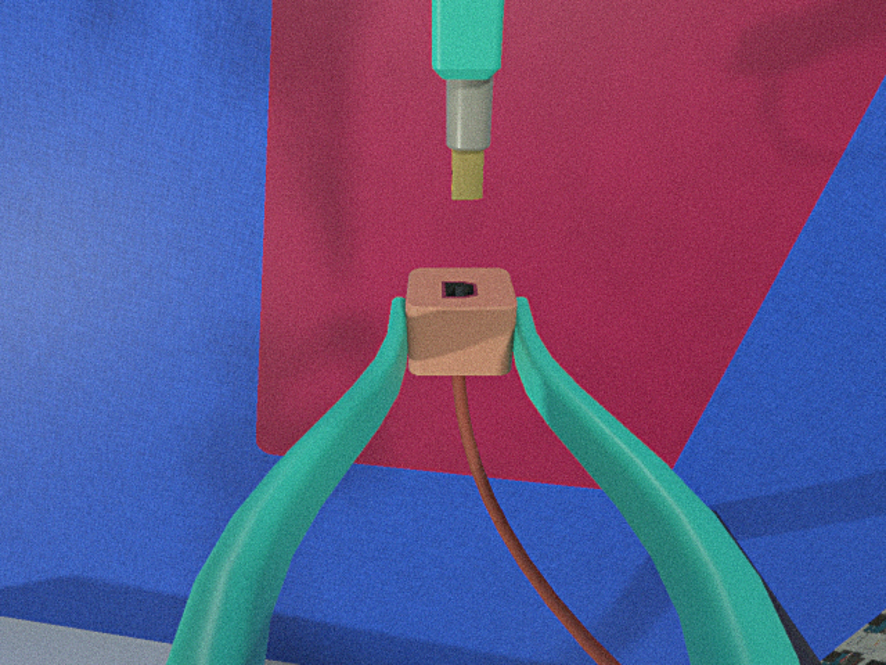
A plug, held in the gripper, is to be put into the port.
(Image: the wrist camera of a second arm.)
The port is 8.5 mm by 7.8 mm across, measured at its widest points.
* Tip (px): [466, 195]
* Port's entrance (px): [459, 289]
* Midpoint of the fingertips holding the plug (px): [464, 75]
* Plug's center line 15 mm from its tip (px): [468, 131]
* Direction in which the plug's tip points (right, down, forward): [0.00, 0.85, 0.53]
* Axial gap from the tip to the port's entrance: 2.61 cm
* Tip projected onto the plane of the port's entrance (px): [464, 289]
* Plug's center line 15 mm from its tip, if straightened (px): [468, 131]
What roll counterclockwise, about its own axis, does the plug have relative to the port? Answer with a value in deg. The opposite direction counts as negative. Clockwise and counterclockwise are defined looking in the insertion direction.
0
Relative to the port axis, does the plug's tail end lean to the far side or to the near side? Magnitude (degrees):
0°
